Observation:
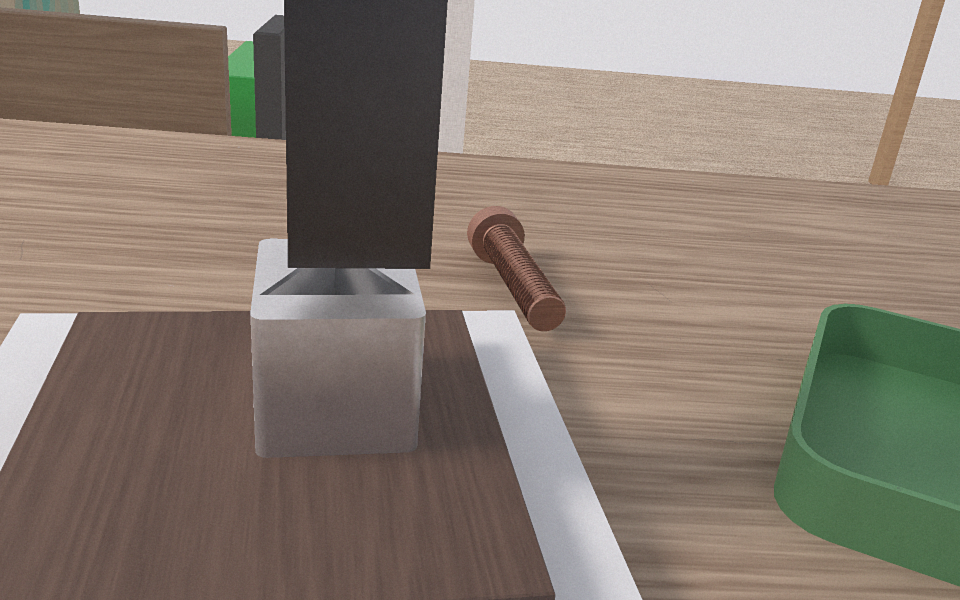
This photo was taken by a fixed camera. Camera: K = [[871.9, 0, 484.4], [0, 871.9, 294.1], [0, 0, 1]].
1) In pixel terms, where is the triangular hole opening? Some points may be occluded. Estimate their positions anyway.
[337, 275]
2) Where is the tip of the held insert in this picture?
[358, 251]
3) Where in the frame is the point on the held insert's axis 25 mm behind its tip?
[361, 154]
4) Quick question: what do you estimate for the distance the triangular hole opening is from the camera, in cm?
22.1 cm
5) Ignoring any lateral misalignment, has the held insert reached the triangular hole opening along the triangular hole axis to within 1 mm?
No
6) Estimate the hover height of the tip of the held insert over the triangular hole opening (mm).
6.7
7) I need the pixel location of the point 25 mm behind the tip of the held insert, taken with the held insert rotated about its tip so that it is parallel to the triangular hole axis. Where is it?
[361, 154]
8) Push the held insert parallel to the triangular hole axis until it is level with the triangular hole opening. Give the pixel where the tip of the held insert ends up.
[358, 276]
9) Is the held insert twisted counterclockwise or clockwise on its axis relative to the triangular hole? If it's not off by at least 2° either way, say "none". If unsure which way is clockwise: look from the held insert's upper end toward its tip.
none
